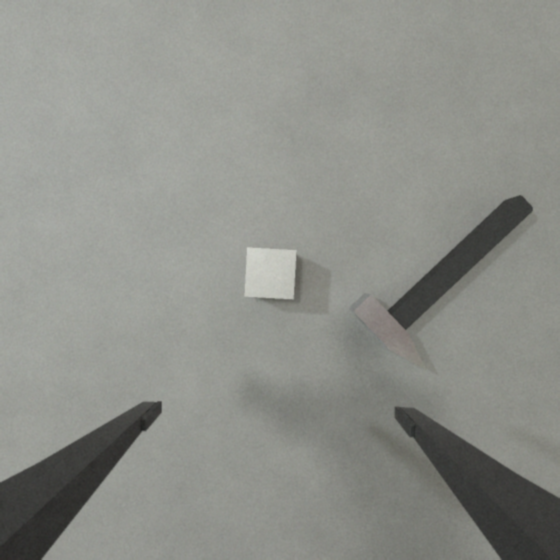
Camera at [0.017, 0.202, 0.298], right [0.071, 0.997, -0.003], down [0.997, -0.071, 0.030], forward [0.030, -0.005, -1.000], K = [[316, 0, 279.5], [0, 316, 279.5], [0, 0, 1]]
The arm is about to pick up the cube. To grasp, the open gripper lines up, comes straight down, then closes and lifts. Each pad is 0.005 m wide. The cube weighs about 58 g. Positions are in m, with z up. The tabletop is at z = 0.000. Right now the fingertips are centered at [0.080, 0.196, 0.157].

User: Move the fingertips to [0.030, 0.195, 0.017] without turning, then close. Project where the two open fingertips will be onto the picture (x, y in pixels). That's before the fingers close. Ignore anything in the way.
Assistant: [215, 283] and [333, 286]

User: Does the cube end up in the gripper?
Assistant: Yes.
